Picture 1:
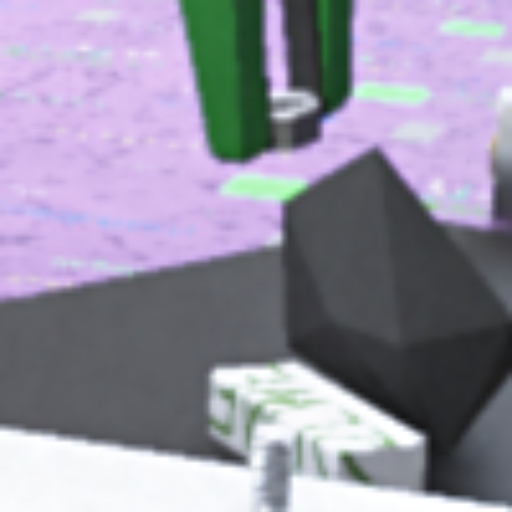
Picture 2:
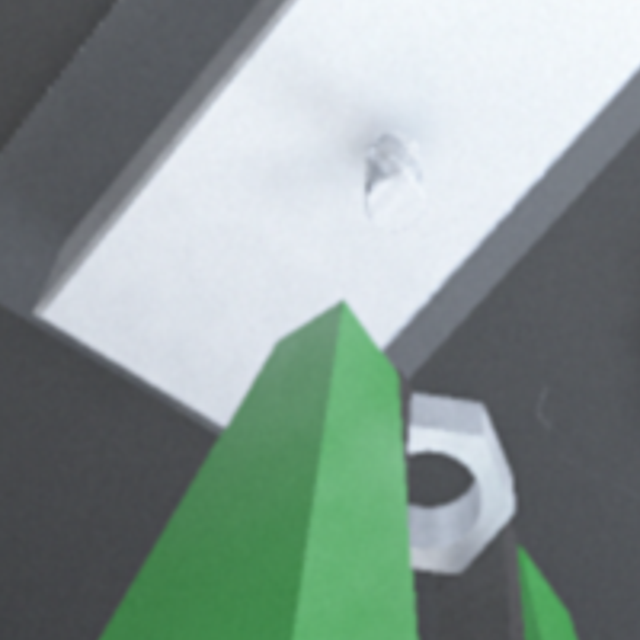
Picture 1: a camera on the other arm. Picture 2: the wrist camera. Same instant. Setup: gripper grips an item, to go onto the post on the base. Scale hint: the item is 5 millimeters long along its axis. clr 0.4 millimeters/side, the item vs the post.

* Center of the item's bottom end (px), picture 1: (282, 141)
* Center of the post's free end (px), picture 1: (275, 431)
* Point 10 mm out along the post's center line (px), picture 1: (280, 361)
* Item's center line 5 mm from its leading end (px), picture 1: (279, 105)
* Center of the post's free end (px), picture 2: (395, 205)
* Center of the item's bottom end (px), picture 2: (429, 461)
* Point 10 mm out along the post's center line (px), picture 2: (397, 256)
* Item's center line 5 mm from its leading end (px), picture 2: (428, 499)
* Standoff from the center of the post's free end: 40.2 mm
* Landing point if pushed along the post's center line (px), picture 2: (413, 195)
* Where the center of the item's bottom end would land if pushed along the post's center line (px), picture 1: (264, 428)
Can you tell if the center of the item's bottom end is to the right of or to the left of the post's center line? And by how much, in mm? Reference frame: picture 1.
1.6 mm left
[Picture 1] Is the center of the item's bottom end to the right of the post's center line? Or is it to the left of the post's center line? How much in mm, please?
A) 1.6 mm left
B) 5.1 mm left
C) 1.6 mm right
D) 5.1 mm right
A
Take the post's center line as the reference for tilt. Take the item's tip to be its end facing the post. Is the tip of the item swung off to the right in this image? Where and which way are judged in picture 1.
Yes.
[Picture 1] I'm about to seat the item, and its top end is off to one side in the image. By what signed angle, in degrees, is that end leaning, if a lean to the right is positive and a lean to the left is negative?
-8°
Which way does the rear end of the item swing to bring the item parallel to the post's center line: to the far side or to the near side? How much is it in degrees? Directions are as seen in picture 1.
7 deg to the far side
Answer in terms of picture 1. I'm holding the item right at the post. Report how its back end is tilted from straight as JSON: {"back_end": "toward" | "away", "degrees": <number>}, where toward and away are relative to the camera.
{"back_end": "toward", "degrees": 7}
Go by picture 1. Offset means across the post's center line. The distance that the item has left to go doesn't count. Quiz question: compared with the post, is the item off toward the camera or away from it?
Away from it
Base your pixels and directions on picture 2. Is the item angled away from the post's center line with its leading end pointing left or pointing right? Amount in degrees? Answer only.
3 deg right
